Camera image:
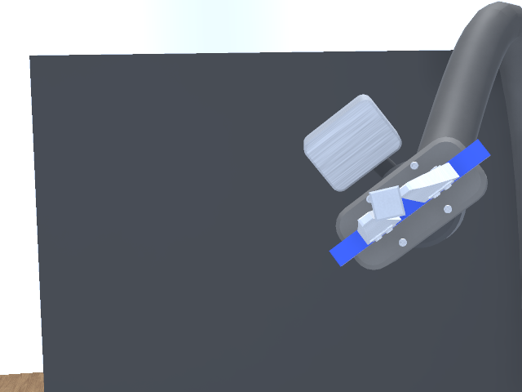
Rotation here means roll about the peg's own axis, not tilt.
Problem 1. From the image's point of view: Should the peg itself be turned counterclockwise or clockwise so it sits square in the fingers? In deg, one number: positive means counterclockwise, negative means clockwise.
+24
